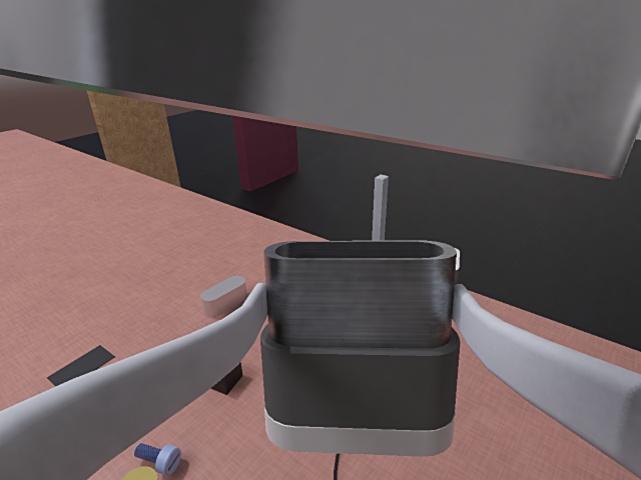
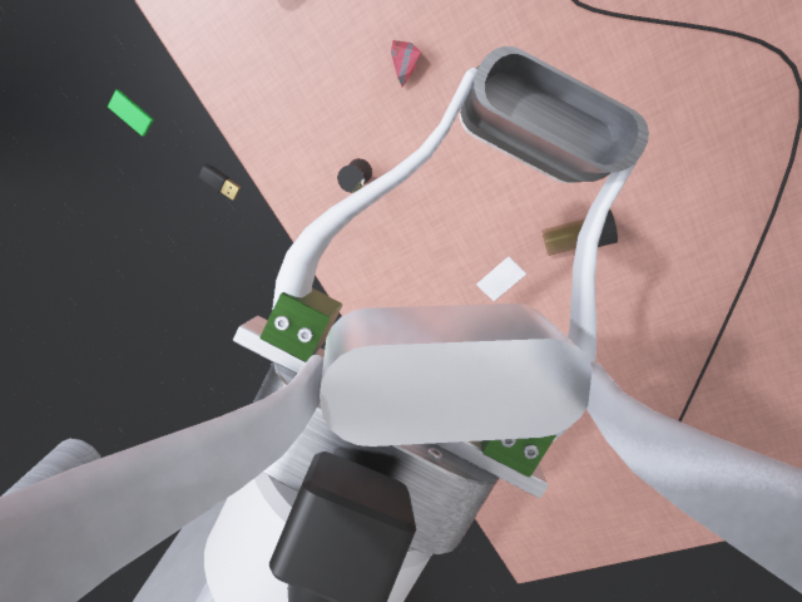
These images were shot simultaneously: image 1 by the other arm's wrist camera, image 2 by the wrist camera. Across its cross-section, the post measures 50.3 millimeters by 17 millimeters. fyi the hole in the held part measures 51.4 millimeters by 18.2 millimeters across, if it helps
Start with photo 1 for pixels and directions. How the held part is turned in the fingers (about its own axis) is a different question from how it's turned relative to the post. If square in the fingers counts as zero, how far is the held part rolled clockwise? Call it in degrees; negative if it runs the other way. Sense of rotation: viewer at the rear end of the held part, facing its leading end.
0
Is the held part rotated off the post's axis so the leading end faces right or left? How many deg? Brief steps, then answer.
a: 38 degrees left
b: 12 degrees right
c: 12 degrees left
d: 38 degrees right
Leading end at (358, 133)
10 mm back along its center line: (382, 11)
If it were straight, that would be at (358, 9)
The difference has a component of 23.9 px right
At about 12.13 px/mm, that's 23.9 / 12.13 = 2.0 mm
Its rear end leans asin(2.0 / 10) = 12° that way, so its leading end points left
Answer: c
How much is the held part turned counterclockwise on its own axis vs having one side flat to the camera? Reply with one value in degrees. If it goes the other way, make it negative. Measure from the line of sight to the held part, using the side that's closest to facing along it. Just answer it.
29
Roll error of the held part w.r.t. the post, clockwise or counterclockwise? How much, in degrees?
Counterclockwise, 27 degrees
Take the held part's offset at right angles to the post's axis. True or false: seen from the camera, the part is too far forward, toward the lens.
True
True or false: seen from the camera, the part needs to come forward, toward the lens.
False
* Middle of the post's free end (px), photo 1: (358, 249)
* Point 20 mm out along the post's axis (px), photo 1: (358, 173)
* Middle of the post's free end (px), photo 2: (561, 110)
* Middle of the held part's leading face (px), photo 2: (440, 348)
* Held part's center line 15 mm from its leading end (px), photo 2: (451, 375)
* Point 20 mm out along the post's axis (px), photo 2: (579, 98)
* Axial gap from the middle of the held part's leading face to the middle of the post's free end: 31.2 mm
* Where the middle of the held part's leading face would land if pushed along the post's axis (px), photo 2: (441, 316)
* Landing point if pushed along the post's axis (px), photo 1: (357, 423)
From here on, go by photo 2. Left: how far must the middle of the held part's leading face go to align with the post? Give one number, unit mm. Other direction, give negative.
-31.2
